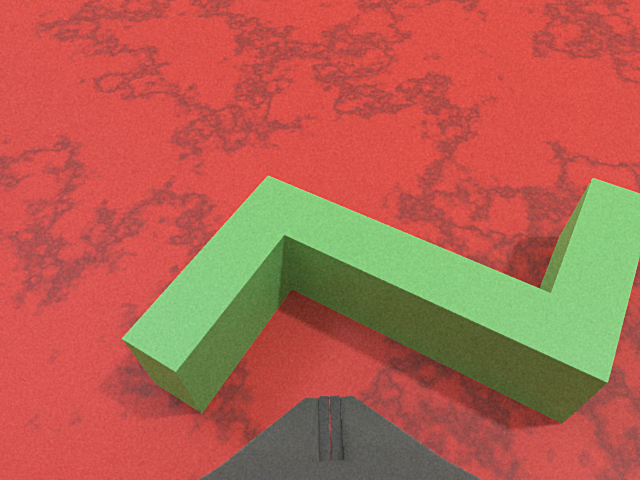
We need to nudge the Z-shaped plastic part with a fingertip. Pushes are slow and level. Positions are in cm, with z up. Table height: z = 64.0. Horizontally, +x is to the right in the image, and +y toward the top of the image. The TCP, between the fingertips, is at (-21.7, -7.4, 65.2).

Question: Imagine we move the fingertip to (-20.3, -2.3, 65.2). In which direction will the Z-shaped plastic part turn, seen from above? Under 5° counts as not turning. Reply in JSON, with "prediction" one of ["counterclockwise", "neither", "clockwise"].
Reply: {"prediction": "clockwise"}

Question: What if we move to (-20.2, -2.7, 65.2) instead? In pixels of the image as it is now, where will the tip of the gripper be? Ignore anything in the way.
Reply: (378, 249)

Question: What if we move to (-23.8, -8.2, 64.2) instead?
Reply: (243, 451)
